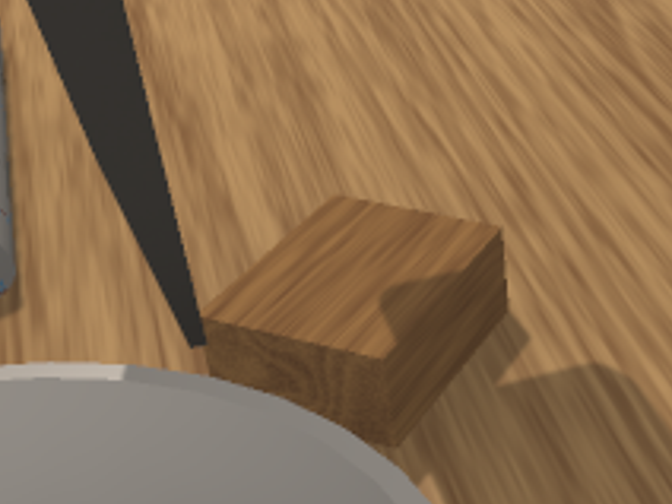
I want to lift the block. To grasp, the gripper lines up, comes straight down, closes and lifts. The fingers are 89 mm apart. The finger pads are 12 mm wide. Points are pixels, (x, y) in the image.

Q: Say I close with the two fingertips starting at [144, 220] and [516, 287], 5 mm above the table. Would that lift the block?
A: No
